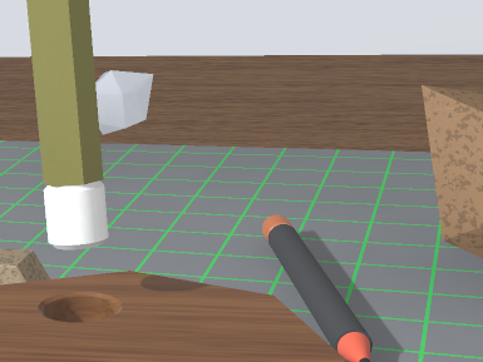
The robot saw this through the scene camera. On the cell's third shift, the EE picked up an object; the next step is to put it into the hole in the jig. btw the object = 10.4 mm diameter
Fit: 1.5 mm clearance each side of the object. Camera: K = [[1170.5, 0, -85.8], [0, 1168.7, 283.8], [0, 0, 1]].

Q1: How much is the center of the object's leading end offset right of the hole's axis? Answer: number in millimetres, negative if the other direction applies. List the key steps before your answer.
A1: Bottom at (78, 244), hole at (79, 306)
Gap along the axis ≈ 11.2 mm
Pushed straight in, it lands at (80, 304)
Its miss has a component of 0.9 px right
Scale that way ≈ 5.71 px/mm
Offset = 0.9 / 5.71 = 0.2 mm
So: 0.2

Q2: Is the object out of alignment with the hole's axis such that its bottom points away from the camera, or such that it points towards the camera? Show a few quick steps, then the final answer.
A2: If it were straight, the object would be seen about 71° from end-on
It's seen about 79° from end-on
Its top leans 79 - 71 = 8° away from the camera, so its bottom points towards the camera
So: Towards

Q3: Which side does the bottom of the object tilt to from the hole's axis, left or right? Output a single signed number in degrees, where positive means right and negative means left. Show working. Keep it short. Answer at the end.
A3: Bottom at (78, 244)
30 mm back along its center line: (63, 70)
If it were straight, that would be at (72, 72)
The difference has a component of 9.4 px left
At about 6.05 px/mm, that's 9.4 / 6.05 = 1.6 mm
Its top leans asin(1.6 / 30) = 3° that way, so its bottom points right
So: 3

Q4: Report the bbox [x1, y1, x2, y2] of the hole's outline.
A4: [41, 293, 118, 321]

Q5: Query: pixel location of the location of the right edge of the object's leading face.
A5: (103, 242)

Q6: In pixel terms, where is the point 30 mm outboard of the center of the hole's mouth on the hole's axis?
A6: (74, 140)

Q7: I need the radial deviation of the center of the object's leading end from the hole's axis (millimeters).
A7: 1.1 mm
